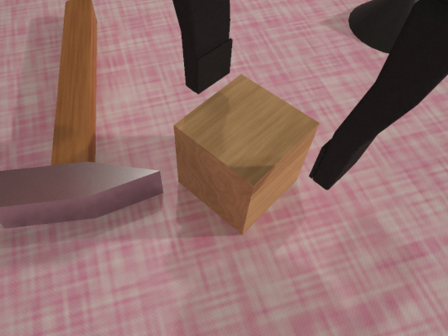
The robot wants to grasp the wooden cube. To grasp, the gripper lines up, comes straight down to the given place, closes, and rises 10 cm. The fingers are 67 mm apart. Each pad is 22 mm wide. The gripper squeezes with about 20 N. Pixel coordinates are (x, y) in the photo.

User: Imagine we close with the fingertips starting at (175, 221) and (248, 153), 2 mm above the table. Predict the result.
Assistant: A finger hits the wooden cube on the way in.
